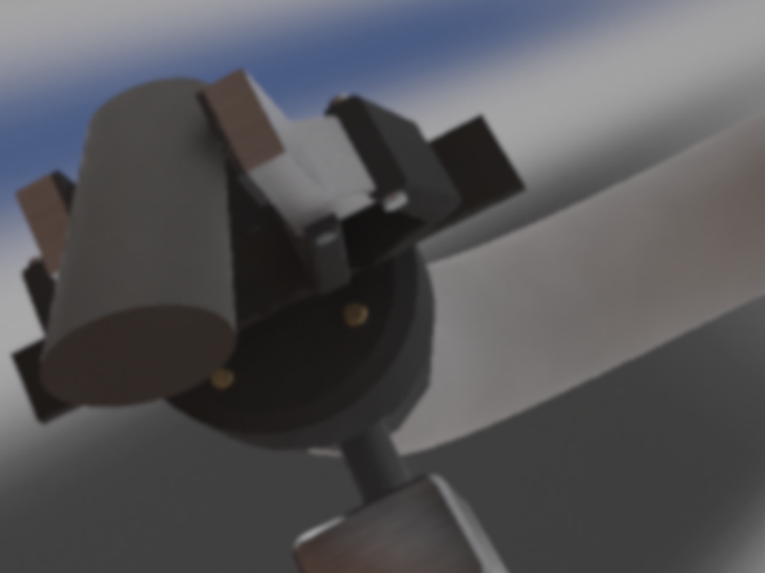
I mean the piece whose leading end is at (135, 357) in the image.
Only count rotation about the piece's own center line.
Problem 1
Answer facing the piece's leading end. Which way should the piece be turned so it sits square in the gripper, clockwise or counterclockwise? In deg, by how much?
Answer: counterclockwise, 11°
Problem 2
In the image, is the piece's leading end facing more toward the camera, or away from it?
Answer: toward
